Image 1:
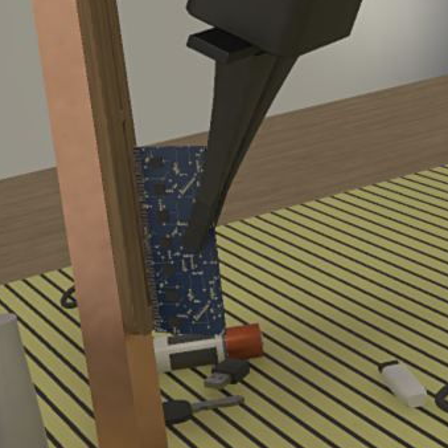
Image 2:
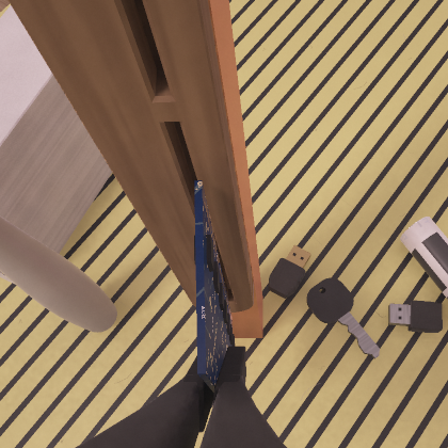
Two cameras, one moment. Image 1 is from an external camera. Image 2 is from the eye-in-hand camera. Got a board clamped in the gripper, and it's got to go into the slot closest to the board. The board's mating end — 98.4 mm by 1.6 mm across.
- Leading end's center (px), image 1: (144, 240)
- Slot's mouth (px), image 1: (137, 215)
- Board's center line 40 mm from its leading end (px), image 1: (213, 241)
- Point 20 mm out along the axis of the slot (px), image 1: (170, 216)
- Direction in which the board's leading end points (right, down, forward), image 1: [-0.91, 0.05, 0.42]
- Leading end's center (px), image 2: (219, 271)
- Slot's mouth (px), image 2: (212, 247)
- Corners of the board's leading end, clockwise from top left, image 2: (196, 187), (203, 186), (231, 315), (227, 315)
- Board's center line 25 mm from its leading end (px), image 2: (222, 348)
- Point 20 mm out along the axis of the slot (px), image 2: (210, 313)
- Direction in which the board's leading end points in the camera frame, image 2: [-0.06, -0.96, 0.27]
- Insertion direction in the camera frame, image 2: [0.00, -0.96, 0.27]
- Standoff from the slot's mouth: 1.9 mm
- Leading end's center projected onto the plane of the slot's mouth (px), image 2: (219, 266)
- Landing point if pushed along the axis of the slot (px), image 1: (141, 240)

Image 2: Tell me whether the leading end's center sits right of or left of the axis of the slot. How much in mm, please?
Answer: Right, 2.3 mm

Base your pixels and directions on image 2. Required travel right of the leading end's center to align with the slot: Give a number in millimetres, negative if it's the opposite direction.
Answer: -2.3

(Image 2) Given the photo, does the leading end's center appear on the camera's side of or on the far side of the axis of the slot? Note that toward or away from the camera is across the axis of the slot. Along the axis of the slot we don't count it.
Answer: Far side

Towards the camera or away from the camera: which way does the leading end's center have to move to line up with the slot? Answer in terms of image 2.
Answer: Towards

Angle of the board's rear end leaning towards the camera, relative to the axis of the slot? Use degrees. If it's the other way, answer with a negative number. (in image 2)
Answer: 0

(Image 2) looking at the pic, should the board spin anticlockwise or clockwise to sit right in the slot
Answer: anticlockwise

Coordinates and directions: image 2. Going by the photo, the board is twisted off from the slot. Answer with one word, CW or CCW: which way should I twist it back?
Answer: CCW

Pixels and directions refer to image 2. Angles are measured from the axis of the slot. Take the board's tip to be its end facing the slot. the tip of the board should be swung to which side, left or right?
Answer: right

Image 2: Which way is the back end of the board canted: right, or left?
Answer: It's canted right.
